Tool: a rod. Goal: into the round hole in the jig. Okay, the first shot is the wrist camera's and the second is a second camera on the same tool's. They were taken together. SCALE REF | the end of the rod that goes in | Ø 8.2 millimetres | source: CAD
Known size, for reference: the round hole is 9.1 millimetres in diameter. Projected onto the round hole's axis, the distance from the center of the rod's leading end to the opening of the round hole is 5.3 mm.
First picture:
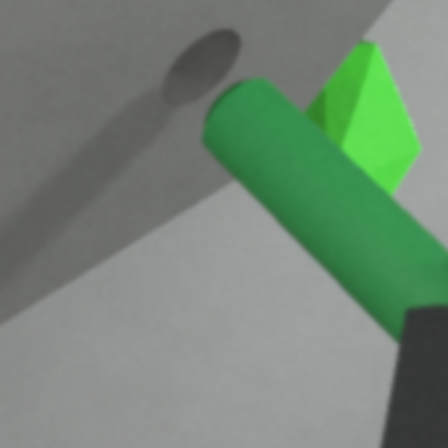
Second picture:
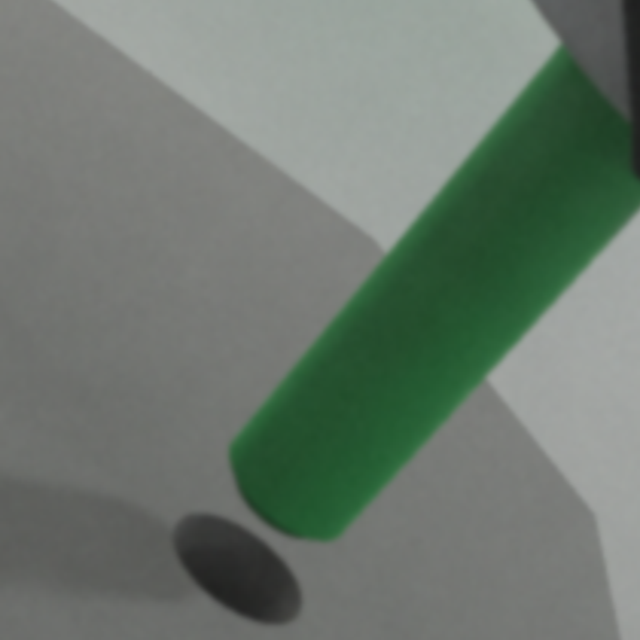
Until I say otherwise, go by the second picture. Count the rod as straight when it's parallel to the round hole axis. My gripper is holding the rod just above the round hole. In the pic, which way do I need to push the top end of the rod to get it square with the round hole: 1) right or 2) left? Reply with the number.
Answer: 2
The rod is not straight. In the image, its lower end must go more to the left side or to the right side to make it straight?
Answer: right
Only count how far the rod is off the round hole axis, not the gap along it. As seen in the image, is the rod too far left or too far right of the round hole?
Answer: Too far left
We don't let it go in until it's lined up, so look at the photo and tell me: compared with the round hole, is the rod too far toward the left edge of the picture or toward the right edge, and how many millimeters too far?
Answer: Toward the left edge, 1 mm
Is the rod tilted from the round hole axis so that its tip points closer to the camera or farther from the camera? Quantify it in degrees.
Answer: 0°
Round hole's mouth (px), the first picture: (202, 67)
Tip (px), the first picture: (228, 105)
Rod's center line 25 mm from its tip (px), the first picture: (414, 287)
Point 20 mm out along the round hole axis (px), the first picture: (334, 206)
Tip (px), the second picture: (275, 502)
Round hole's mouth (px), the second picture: (239, 568)
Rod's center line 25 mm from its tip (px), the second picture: (552, 185)
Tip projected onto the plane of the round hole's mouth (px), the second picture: (228, 561)
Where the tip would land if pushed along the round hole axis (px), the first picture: (195, 70)
